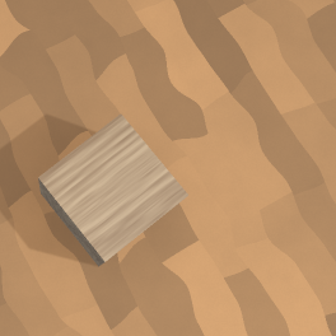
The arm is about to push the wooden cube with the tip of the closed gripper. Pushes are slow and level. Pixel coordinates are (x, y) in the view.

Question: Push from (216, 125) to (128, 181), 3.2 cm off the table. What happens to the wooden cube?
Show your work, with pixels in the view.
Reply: In the view, it goes mostly left.
The center of mass is at (109, 194).
The push's line passes through the center of mass.
Pushing left, through the center of mass, slides it with almost no turn.
Answer: It slides along with almost no turn.
